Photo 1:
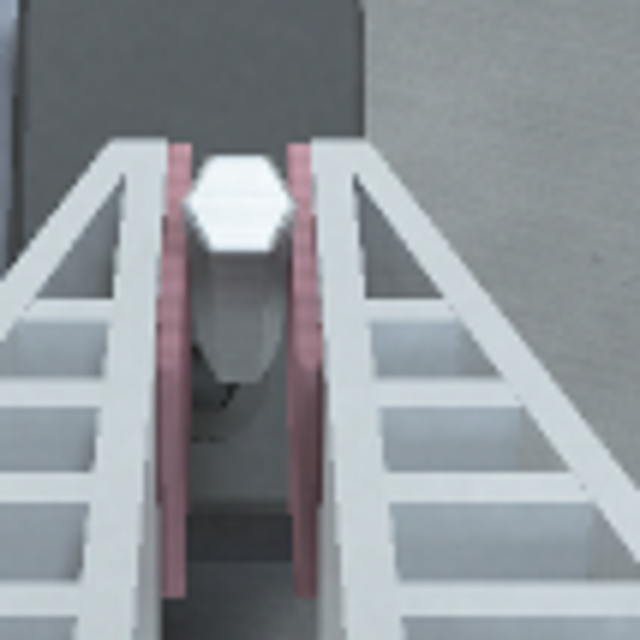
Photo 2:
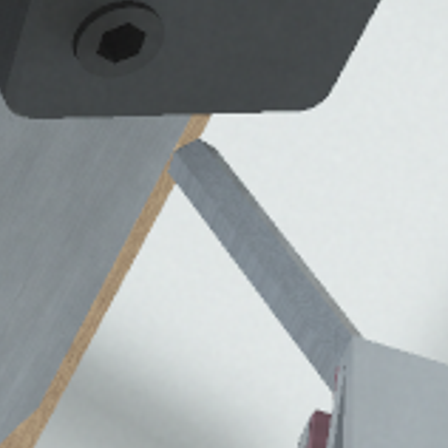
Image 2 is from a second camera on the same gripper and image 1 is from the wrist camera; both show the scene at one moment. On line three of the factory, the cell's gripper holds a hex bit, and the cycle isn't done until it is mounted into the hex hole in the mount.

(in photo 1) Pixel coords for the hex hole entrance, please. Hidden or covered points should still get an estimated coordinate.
(205, 376)
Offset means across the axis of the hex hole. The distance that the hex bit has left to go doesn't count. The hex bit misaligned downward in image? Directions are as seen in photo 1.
No
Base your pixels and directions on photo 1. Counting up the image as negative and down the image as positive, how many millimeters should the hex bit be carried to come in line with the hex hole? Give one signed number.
+1 mm
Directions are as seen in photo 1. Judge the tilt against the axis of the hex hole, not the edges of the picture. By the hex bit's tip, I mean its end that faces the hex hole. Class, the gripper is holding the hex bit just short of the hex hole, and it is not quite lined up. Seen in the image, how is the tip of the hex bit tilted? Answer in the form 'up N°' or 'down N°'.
down 2.5°
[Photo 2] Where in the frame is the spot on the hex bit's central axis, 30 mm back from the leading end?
(329, 339)
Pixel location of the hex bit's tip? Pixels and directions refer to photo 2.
(189, 157)
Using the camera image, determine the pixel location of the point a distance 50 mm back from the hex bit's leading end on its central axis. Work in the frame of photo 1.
(239, 243)
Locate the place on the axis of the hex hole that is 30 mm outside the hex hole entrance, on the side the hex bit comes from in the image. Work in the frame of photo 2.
(229, 229)
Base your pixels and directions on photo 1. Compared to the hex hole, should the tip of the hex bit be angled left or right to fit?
Left.
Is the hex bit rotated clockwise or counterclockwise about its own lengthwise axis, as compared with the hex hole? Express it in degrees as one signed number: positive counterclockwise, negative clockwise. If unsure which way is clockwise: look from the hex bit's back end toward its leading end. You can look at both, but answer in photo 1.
0.0
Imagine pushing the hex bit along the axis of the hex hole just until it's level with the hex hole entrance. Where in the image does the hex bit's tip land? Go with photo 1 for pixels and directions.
(216, 364)
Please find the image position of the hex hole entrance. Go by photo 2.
(121, 43)
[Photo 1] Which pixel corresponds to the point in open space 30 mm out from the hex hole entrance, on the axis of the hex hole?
(244, 349)
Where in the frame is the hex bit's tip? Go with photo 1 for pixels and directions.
(239, 347)
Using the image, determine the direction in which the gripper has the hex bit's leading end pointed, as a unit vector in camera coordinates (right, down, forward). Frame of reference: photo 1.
[0.00, 0.29, 0.96]
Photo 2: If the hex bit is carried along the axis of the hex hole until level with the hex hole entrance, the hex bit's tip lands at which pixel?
(127, 49)
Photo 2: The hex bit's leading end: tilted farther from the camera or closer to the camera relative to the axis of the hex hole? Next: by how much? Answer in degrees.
Farther, 3.4°
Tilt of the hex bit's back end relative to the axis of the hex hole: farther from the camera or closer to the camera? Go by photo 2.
Closer
